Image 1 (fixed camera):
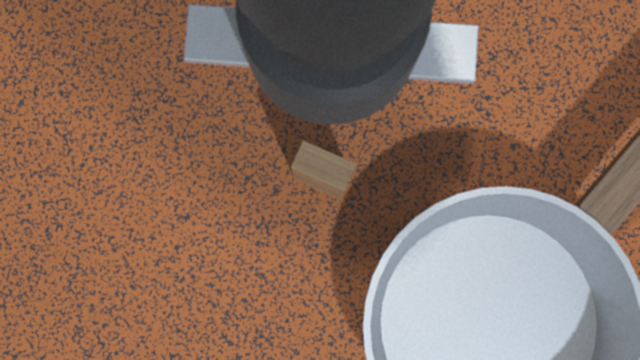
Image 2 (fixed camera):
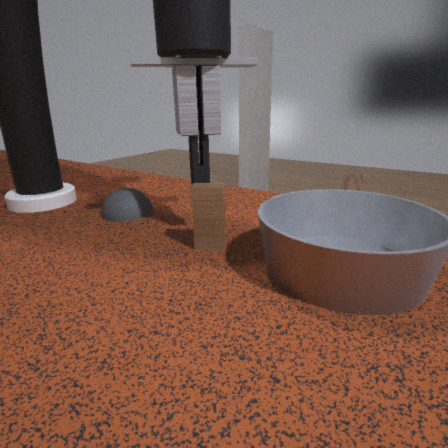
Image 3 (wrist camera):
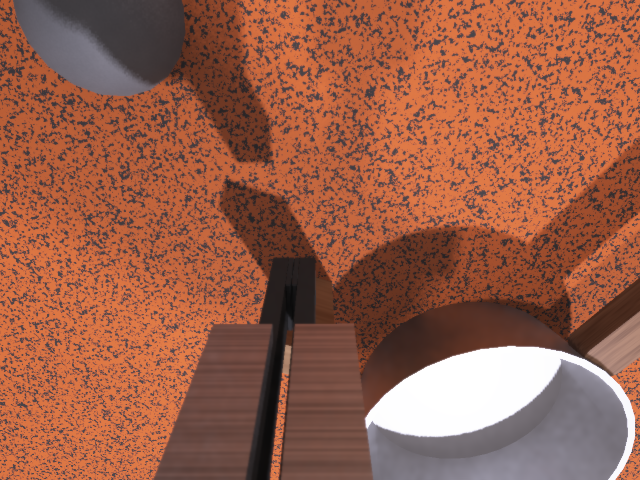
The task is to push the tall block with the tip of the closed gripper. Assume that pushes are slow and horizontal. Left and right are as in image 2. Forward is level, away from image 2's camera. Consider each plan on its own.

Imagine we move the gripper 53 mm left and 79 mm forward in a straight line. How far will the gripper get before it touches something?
All the way

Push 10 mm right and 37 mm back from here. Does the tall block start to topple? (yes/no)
yes

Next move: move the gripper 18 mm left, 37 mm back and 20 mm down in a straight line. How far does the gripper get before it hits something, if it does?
About 21 mm
